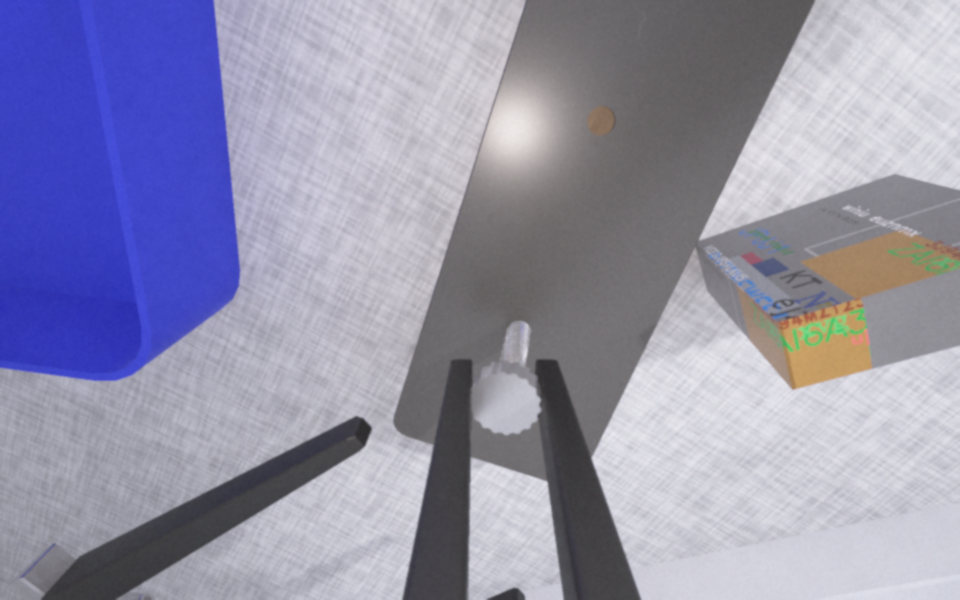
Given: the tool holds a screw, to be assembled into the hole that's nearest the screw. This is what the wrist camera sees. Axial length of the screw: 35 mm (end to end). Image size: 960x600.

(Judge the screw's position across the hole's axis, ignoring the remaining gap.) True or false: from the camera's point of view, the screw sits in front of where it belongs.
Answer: True
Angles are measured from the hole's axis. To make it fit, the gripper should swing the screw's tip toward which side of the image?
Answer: Left
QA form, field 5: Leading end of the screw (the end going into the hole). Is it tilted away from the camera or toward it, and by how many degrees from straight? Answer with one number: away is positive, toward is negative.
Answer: -2°
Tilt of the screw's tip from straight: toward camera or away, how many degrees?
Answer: Toward, 2°
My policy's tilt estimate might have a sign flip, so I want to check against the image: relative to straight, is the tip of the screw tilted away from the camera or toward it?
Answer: The tip is tilted toward the camera.
